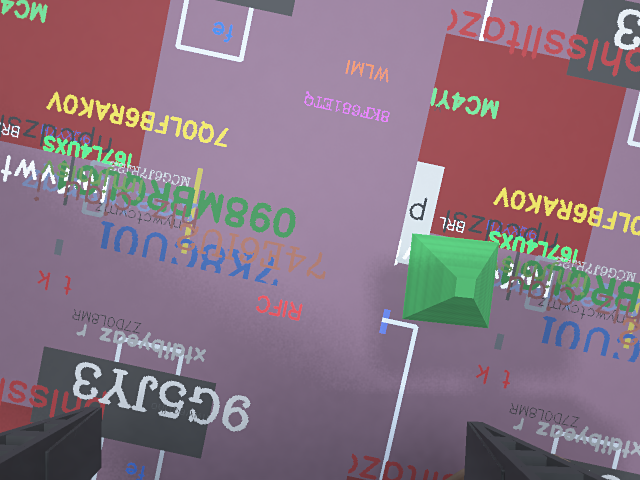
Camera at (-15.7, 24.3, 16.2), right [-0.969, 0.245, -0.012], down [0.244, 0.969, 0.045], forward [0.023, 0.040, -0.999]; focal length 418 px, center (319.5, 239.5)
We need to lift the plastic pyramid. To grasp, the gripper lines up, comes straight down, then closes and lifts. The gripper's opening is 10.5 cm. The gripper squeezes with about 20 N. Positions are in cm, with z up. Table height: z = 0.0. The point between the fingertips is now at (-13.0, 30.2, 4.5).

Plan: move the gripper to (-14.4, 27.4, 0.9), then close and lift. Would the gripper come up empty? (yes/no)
yes

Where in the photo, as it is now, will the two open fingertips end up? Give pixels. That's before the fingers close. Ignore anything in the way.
(169, 307) and (453, 317)

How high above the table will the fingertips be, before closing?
0.9 cm

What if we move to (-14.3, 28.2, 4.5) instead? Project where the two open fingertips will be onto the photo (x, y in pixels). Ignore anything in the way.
(125, 359) and (492, 373)
